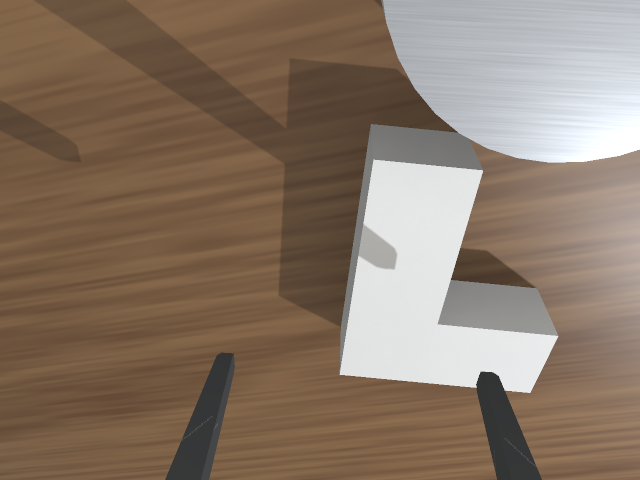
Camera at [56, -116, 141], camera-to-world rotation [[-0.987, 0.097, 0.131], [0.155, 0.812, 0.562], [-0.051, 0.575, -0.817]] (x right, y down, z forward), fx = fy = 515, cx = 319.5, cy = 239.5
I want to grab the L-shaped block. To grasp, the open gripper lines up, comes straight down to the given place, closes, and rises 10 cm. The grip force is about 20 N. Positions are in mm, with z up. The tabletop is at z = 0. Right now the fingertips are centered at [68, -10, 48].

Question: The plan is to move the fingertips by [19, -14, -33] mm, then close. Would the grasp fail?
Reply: Yes

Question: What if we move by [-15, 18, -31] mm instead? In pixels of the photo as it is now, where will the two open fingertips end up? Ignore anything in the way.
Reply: [308, 321] and [504, 335]

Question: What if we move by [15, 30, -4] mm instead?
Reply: [215, 418] and [425, 434]

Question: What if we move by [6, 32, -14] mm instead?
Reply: [249, 395] and [449, 410]
